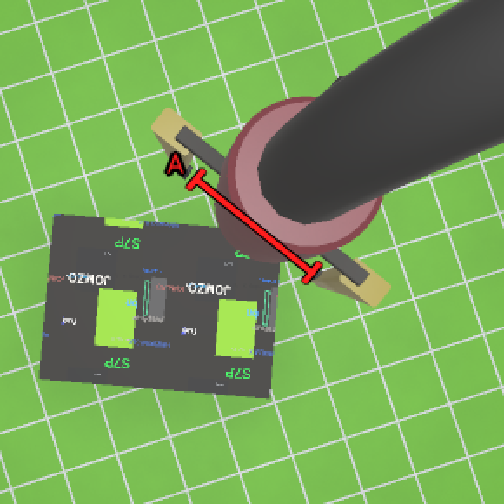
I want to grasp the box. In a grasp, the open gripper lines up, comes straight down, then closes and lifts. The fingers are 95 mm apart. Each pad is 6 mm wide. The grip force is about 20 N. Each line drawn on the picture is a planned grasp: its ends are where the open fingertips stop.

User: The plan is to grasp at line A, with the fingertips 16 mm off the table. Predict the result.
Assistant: It slips out as the fingers close.
